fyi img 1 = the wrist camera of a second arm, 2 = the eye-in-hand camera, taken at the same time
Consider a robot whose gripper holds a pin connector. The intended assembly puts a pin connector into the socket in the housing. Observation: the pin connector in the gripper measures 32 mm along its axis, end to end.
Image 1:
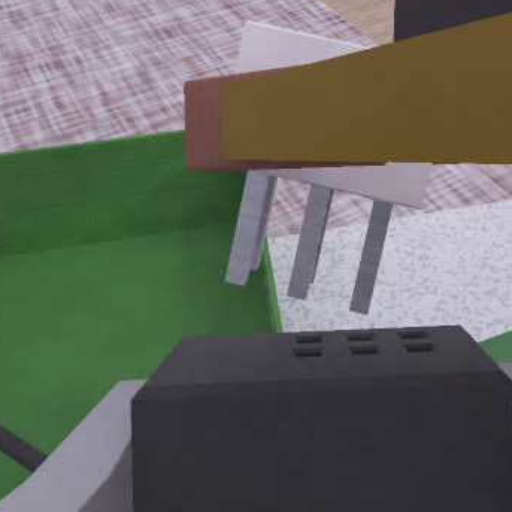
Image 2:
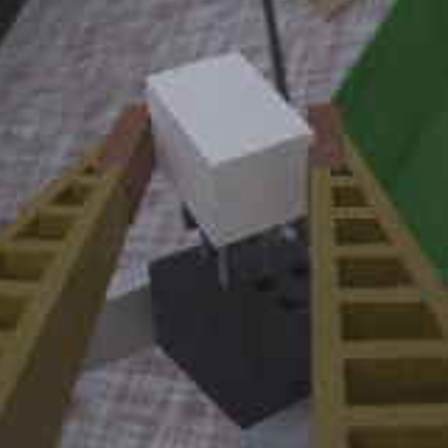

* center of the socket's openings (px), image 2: (308, 295)
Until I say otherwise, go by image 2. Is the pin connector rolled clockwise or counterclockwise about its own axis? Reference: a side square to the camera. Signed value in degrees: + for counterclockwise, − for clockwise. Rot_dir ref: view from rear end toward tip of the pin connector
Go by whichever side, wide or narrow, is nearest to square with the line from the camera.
26
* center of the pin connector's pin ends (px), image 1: (301, 287)
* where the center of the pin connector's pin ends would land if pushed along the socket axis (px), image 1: (303, 366)
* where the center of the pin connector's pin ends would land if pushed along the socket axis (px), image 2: (231, 294)
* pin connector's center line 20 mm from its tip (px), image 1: (333, 139)
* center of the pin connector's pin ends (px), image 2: (229, 246)
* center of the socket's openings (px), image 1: (362, 343)
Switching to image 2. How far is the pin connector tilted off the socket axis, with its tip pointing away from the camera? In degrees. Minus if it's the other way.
16
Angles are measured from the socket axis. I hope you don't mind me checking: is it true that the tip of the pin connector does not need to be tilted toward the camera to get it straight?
No
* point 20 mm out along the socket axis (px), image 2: (308, 199)
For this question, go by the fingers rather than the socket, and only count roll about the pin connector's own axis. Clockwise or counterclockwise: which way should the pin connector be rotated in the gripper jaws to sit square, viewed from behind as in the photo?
Clockwise
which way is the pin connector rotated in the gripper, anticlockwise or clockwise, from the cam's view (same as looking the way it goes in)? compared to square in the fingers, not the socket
anticlockwise
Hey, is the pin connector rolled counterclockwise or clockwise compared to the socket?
clockwise
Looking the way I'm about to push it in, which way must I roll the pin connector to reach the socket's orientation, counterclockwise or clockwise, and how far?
Counterclockwise, 6°.
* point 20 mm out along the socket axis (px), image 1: (358, 208)
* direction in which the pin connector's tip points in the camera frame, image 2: [-0.04, 0.80, 0.60]
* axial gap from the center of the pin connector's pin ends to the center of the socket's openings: 10.5 mm
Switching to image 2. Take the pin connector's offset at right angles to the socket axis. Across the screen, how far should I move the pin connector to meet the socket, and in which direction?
14.1 mm to the right
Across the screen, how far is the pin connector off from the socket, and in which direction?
14.1 mm to the left
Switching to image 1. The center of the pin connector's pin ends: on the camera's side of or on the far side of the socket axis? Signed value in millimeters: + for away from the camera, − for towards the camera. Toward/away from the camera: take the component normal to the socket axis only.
-11.4
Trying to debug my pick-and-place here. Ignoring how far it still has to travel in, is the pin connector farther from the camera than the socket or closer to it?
Closer
